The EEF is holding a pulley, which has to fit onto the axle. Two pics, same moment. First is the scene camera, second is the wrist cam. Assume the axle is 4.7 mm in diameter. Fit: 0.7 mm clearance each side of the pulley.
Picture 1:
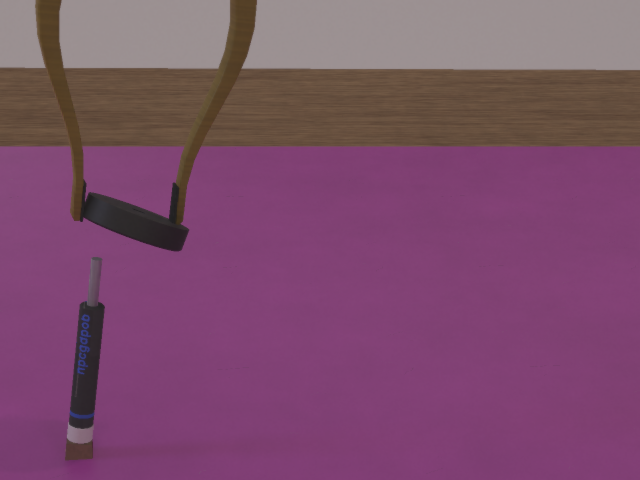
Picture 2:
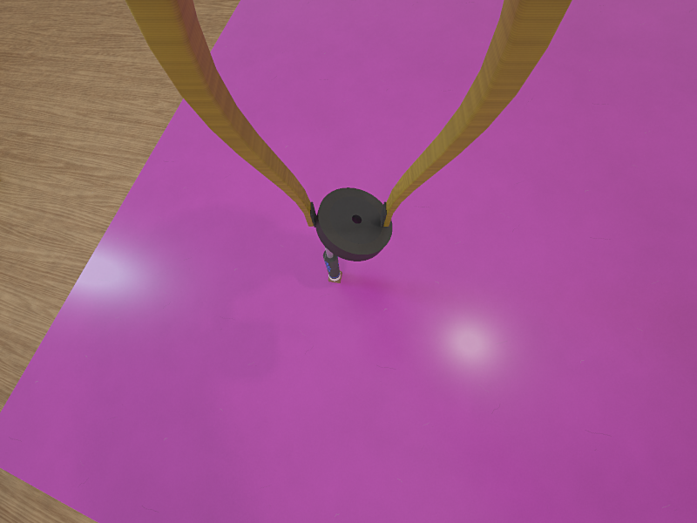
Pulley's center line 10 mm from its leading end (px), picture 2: (356, 219)
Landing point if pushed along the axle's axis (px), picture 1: (128, 253)
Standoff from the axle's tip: 1.0 cm
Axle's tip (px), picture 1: (96, 258)
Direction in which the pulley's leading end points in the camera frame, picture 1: [-0.36, 0.93, 0.05]
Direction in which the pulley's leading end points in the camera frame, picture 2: [-0.29, 0.40, 0.87]
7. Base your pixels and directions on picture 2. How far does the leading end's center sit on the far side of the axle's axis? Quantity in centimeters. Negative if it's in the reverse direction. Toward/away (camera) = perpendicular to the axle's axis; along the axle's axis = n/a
+0.6
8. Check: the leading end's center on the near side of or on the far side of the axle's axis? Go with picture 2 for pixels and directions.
Far side
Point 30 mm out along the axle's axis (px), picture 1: (103, 191)
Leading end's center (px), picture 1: (131, 233)
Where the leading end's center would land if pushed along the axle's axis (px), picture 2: (351, 234)
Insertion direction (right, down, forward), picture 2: [0.00, 0.29, 0.96]
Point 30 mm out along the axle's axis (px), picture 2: (323, 226)
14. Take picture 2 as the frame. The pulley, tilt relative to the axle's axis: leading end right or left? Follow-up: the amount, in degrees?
Left, 17 degrees
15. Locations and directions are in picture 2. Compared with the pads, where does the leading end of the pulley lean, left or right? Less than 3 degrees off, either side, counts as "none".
Left
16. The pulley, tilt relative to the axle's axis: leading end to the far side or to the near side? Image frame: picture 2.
Near side
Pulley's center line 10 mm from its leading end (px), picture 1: (139, 211)
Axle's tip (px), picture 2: (328, 245)
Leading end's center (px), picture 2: (351, 228)
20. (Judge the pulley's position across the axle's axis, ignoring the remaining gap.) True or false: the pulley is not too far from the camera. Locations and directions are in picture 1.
False
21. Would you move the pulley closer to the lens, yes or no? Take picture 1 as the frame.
Yes
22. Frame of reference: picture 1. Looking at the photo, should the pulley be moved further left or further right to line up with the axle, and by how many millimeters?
Further left, 13 mm
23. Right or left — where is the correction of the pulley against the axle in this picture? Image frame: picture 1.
Left
